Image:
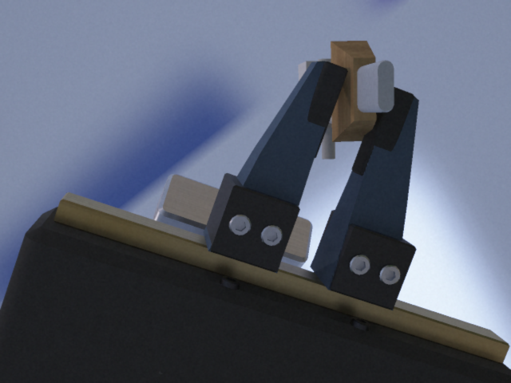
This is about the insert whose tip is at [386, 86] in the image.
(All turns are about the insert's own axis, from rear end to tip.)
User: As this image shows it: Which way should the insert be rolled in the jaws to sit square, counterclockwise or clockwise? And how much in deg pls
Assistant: clockwise, 21.2°
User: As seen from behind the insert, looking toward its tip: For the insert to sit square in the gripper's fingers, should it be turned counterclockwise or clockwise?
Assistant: counterclockwise
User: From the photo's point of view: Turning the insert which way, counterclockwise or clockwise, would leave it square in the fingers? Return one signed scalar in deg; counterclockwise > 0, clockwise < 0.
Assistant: -21.2
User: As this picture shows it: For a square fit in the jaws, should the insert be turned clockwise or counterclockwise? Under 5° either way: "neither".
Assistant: clockwise
